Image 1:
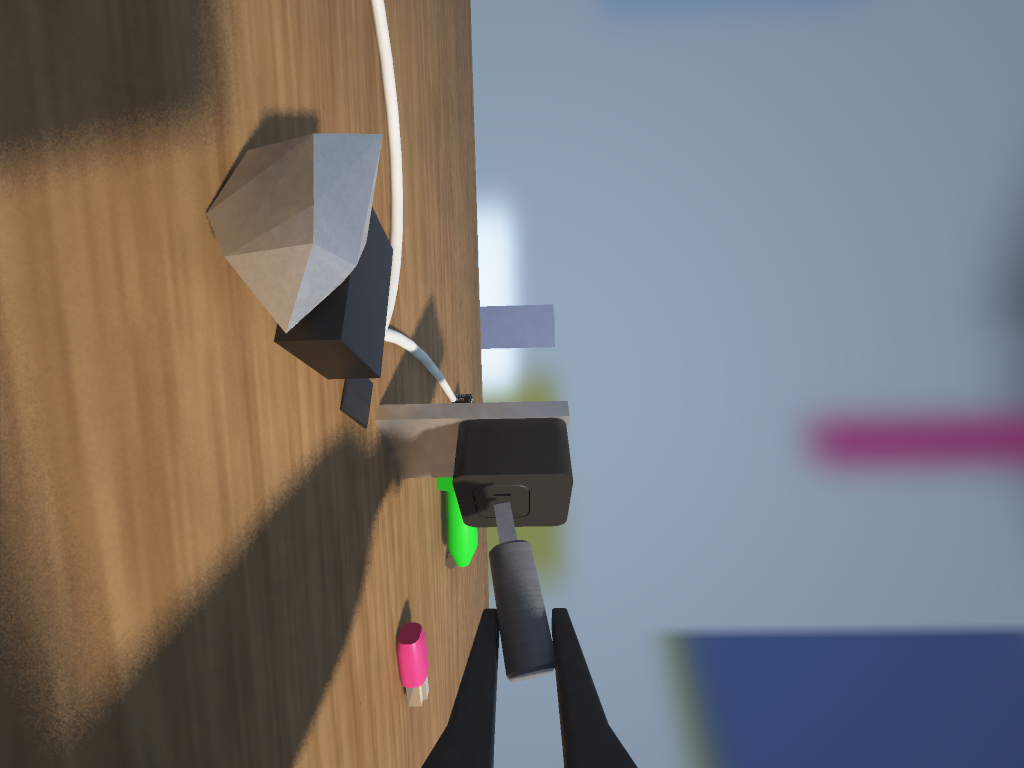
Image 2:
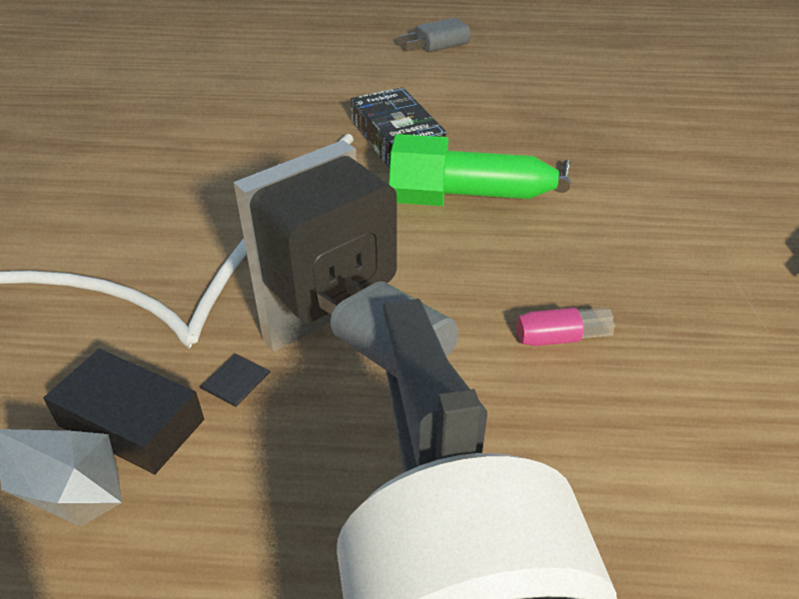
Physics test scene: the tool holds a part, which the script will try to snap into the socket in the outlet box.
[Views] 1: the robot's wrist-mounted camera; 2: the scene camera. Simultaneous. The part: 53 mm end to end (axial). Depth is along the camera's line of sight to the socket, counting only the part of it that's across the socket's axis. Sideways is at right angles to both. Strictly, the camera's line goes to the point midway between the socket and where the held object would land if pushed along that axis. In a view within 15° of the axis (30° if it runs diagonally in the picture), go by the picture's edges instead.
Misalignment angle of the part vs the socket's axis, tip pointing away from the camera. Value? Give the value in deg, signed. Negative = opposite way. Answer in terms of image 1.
-2
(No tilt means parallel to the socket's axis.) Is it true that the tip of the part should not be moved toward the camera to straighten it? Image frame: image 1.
Yes
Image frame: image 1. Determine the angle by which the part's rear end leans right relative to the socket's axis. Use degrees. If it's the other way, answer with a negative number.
11
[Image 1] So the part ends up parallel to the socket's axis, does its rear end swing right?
no
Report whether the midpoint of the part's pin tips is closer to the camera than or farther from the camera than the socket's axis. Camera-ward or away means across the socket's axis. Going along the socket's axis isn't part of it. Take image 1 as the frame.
closer
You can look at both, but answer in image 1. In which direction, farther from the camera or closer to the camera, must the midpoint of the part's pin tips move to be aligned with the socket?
farther
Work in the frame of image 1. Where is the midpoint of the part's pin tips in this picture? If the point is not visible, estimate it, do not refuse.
[502, 509]
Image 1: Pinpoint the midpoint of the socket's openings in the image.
[502, 502]
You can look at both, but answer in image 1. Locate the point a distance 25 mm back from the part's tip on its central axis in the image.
[514, 577]
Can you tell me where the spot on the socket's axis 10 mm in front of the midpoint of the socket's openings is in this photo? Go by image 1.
[501, 525]
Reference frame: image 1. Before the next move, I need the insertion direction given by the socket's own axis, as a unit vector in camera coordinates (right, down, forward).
[0.00, -0.73, 0.69]
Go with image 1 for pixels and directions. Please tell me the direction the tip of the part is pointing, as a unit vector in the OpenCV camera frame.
[-0.19, -0.74, 0.64]
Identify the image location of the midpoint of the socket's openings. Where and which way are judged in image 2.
[346, 267]
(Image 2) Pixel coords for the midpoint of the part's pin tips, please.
[333, 291]
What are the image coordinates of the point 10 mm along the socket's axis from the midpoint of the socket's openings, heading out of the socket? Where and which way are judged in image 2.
[361, 280]
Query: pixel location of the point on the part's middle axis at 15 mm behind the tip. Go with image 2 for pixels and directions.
[357, 306]
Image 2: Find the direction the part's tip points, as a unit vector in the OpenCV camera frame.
[-0.64, -0.37, 0.67]
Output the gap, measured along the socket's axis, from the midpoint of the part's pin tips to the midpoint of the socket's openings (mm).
9
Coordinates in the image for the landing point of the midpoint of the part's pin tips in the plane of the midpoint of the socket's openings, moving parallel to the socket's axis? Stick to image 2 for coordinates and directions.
[319, 278]
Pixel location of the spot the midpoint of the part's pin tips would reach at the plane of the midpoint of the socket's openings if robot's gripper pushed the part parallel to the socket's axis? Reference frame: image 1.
[502, 488]
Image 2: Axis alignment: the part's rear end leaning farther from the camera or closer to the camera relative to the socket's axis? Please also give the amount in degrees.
8° closer
